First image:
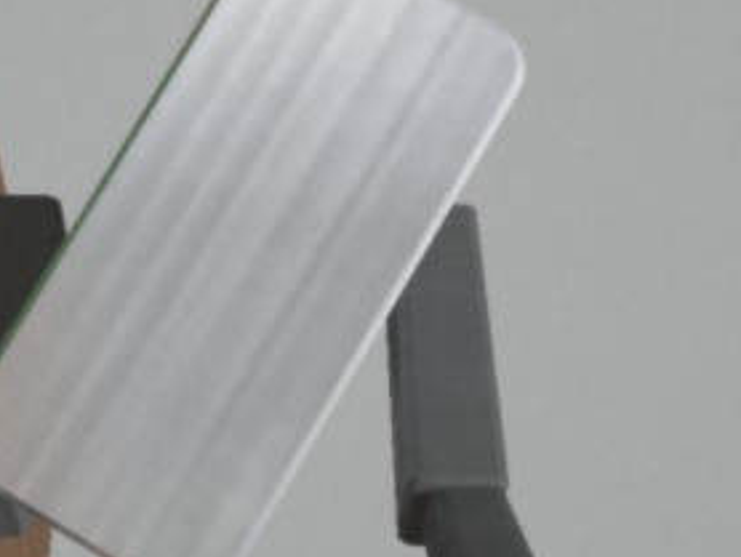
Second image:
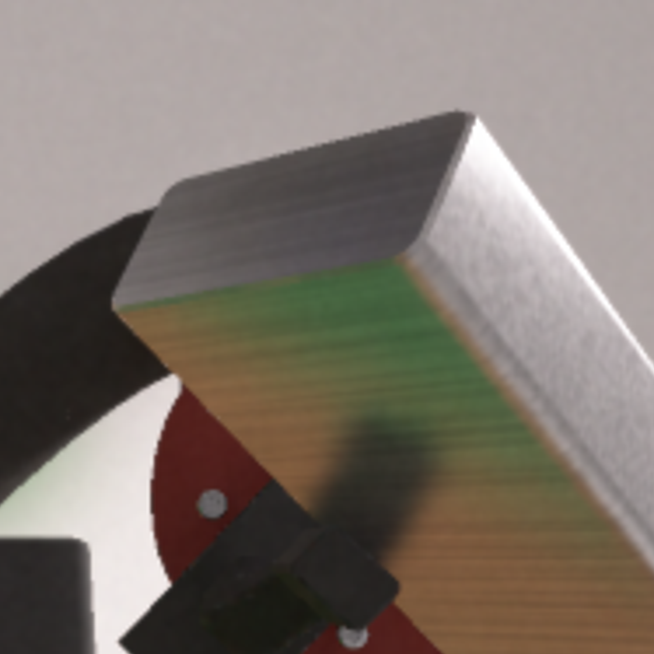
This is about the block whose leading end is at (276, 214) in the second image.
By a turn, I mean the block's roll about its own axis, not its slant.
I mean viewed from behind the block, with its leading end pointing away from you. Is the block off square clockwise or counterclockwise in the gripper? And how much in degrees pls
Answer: Clockwise, 30 degrees
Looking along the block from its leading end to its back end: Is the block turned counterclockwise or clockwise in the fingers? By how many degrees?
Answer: Counterclockwise, 30 degrees
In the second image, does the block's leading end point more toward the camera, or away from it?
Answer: Toward
